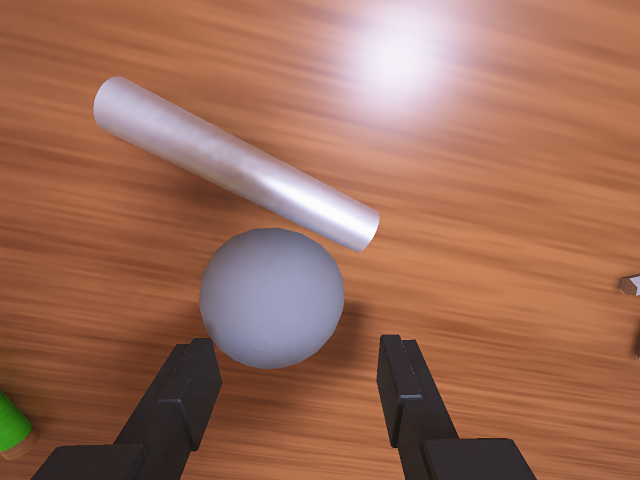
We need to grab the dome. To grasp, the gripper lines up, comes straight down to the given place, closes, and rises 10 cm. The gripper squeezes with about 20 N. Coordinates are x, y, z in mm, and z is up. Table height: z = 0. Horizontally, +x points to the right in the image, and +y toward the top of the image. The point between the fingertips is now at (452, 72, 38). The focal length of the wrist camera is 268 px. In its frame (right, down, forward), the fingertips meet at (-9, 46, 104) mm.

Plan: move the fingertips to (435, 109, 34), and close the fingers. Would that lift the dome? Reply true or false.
false

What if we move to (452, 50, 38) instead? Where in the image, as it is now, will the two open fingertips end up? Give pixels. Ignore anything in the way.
(225, 398) and (373, 396)

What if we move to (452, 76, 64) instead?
(184, 424) and (397, 420)
